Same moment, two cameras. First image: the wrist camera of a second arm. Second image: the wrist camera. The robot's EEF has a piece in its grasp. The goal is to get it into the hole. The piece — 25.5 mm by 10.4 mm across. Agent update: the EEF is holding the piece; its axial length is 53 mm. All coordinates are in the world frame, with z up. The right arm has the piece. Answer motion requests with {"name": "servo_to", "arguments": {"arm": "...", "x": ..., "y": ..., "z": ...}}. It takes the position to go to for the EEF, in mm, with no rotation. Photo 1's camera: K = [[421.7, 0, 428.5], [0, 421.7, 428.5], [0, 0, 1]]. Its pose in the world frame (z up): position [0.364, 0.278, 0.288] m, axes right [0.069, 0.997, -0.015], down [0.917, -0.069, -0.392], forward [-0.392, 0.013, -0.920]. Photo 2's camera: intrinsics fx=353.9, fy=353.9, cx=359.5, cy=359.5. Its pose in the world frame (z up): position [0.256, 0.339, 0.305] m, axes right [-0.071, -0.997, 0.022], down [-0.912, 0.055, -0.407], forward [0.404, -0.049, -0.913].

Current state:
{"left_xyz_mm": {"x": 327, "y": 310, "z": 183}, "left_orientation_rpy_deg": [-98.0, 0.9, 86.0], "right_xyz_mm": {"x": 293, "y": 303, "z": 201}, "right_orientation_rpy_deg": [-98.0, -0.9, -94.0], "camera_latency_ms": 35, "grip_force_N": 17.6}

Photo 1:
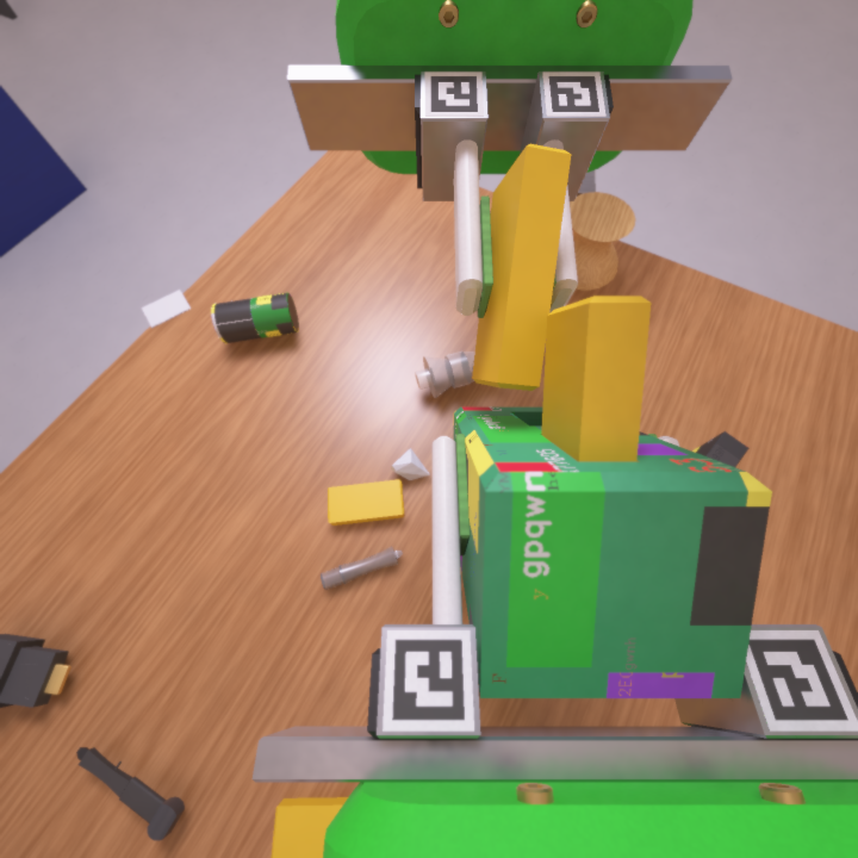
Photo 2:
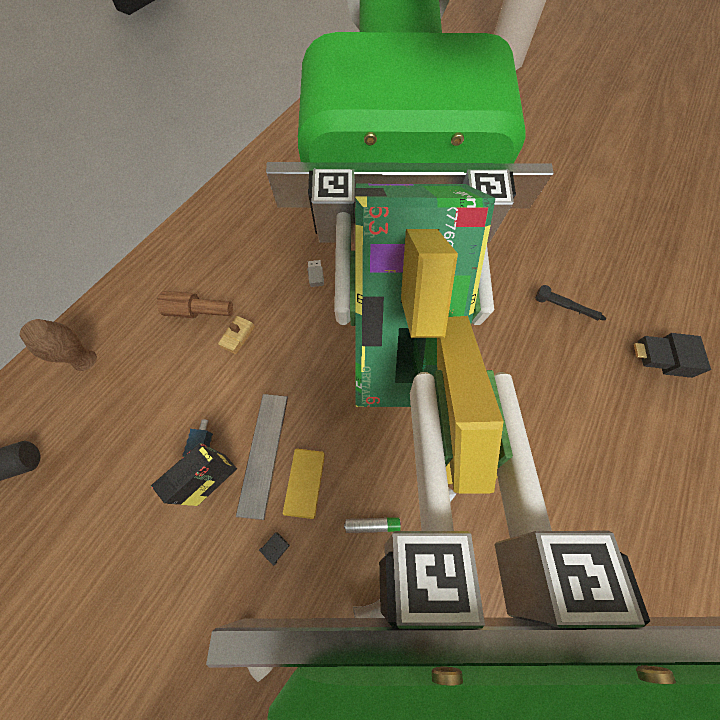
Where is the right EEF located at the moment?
{"x": 293, "y": 303, "z": 201}
